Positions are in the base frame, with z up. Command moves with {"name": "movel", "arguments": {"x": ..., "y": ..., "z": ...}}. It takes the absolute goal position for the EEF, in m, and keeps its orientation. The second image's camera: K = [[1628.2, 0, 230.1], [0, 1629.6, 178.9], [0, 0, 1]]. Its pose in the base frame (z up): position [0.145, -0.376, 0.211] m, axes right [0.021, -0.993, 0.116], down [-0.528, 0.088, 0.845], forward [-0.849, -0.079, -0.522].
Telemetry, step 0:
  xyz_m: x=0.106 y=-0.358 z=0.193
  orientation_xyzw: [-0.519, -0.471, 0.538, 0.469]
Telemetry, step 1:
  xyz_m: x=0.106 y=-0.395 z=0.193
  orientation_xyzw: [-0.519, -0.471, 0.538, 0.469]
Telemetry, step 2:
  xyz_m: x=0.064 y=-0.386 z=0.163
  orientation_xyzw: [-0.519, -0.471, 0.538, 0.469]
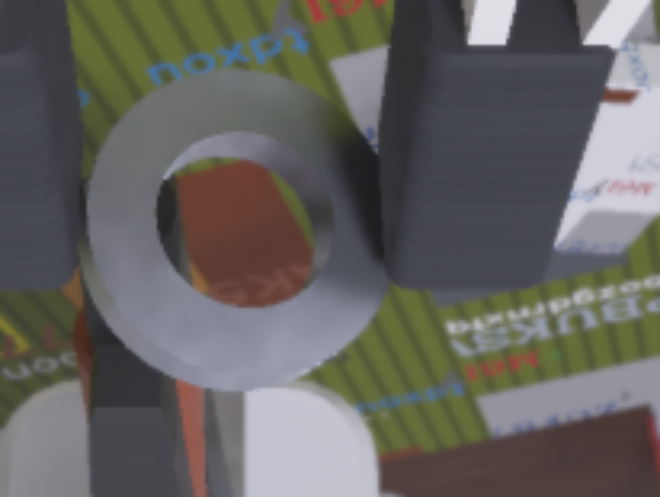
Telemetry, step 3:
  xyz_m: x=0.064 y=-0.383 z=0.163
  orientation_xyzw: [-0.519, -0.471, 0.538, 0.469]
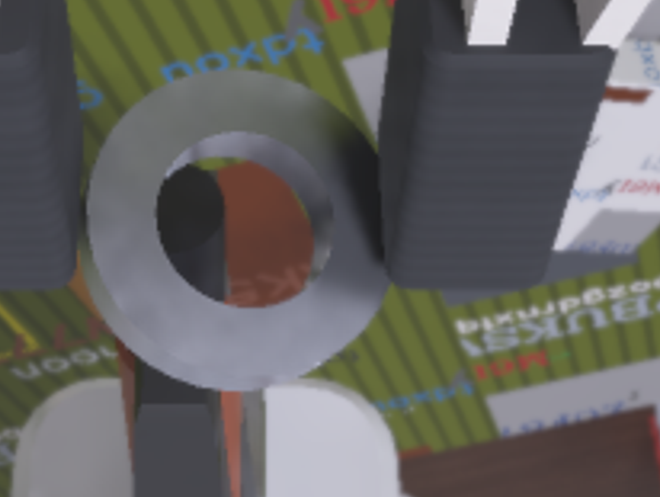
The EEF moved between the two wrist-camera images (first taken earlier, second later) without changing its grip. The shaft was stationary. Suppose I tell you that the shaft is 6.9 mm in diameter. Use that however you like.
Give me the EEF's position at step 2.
x=0.064 y=-0.386 z=0.163
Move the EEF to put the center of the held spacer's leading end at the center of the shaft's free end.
{"name": "movel", "arguments": {"x": 0.059, "y": -0.380, "z": 0.157}}
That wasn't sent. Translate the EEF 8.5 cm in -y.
{"name": "movel", "arguments": {"x": 0.064, "y": -0.468, "z": 0.163}}
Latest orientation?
[-0.519, -0.471, 0.538, 0.469]
